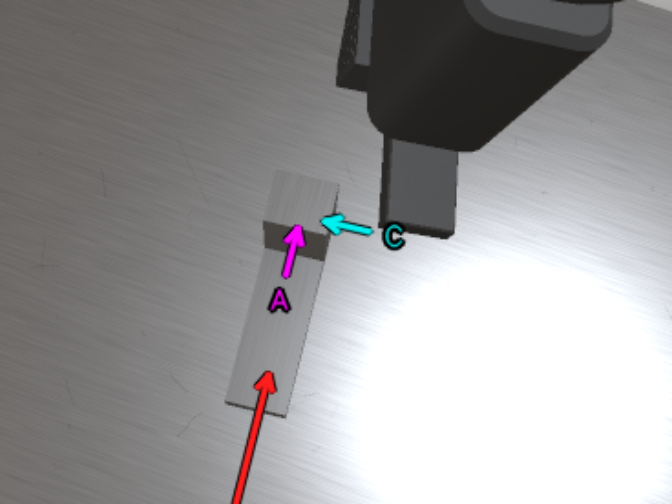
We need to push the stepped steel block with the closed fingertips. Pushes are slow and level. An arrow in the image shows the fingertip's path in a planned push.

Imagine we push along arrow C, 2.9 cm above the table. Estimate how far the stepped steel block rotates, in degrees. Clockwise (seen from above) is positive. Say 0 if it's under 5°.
-12
